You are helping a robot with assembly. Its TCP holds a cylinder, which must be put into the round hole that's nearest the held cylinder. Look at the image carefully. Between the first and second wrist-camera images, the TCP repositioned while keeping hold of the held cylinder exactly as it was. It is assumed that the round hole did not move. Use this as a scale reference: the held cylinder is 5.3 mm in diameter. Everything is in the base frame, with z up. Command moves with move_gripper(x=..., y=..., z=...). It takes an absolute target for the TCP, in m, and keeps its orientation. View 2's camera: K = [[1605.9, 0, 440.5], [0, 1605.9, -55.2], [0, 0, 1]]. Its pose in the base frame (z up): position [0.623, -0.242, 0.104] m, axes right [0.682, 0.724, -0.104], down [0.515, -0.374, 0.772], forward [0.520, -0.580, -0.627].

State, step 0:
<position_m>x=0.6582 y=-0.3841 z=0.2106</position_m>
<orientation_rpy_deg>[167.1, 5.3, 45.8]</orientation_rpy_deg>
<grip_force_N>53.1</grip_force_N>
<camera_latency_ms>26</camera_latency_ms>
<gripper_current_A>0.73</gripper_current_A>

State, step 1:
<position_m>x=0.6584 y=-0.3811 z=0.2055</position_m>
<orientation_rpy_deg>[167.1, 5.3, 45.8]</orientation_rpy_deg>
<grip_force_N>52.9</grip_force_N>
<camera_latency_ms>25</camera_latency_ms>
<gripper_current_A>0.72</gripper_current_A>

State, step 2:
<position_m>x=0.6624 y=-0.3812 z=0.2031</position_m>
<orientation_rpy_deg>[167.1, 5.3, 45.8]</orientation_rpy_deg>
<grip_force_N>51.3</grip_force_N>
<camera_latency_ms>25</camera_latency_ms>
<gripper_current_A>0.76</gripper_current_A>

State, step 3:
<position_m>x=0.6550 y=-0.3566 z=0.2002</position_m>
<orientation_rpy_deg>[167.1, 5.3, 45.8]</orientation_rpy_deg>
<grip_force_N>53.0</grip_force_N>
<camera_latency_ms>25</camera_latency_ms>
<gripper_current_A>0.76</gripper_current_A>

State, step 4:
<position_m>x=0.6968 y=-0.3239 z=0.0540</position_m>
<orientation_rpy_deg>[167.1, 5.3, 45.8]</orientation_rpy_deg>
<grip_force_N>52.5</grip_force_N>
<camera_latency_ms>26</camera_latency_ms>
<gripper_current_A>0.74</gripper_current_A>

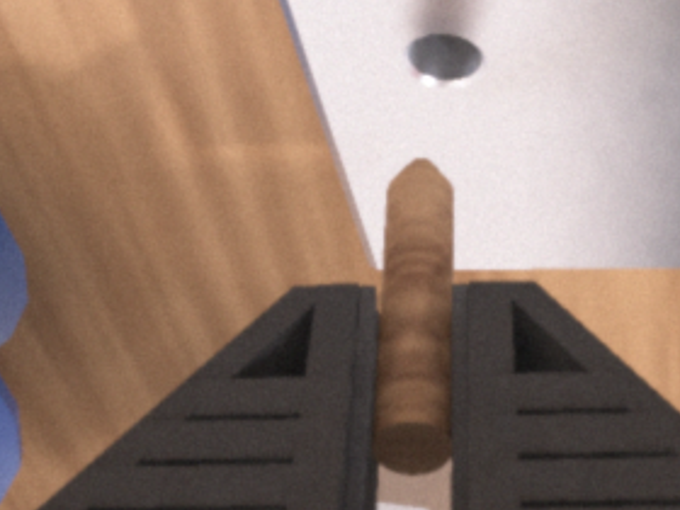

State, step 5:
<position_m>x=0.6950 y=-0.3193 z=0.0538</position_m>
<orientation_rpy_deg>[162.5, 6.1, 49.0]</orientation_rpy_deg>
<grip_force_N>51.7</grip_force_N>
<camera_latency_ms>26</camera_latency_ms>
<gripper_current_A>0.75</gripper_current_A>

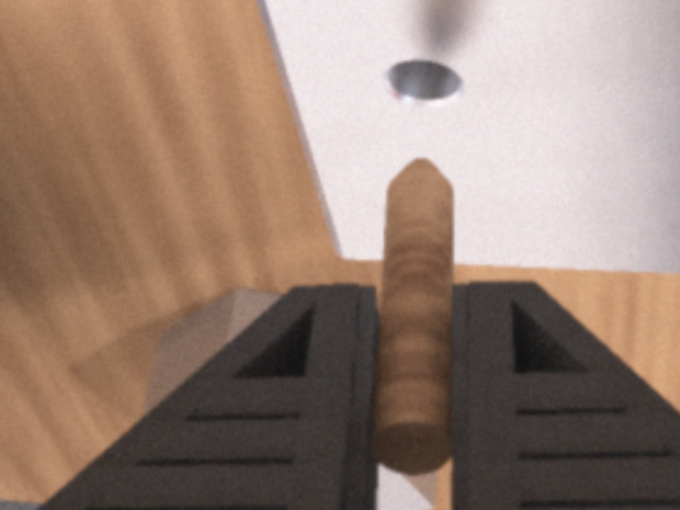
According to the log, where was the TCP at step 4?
x=0.6968 y=-0.3239 z=0.0540
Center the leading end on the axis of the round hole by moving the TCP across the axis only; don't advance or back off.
move_gripper(x=0.6920, y=-0.3170, z=0.0538)
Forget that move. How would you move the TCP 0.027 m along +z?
move_gripper(x=0.6950, y=-0.3193, z=0.0808)
